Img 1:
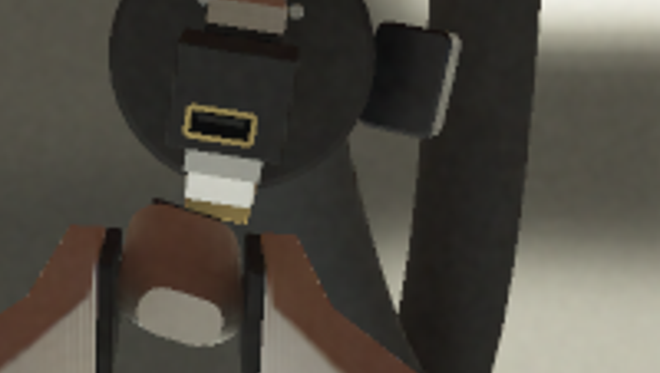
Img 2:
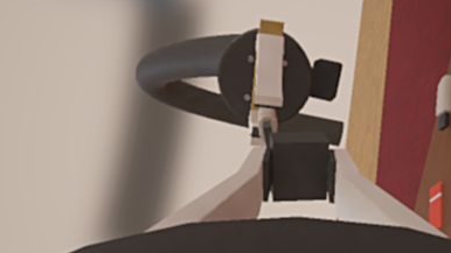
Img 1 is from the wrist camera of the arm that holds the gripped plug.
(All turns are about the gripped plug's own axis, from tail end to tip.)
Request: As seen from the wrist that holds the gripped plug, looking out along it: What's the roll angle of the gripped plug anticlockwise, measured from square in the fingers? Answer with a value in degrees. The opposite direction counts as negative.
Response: -16

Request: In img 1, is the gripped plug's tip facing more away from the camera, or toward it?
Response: away
